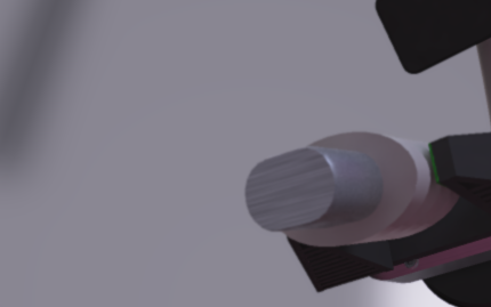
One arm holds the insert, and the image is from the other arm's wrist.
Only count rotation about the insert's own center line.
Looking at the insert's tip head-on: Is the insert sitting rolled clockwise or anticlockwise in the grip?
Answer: Clockwise
